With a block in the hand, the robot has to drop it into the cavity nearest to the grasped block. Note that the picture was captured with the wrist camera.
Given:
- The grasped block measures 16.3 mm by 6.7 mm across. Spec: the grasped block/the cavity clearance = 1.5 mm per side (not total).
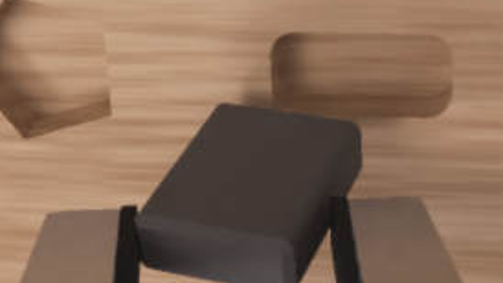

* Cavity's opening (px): (360, 75)
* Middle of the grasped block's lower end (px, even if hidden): (290, 133)
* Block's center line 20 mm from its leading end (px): (220, 245)
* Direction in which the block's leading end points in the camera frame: [0.37, -0.51, 0.78]
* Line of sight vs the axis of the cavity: 24 degrees
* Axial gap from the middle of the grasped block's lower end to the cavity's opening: 4.5 mm
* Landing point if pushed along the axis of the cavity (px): (295, 115)
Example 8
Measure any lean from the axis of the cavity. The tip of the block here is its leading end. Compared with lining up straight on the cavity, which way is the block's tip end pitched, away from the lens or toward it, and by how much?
Toward the lens, 10°
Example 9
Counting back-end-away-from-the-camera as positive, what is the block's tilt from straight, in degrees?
10 degrees
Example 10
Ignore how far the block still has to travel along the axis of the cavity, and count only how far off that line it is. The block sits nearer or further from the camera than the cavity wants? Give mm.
Further, 6.4 mm.
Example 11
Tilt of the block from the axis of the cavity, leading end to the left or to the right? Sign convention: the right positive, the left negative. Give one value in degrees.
11
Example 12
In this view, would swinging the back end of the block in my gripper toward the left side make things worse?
Yes
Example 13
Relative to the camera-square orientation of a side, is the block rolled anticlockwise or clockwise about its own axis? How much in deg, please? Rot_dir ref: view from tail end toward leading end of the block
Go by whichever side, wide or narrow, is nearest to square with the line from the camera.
Anticlockwise, 30 degrees
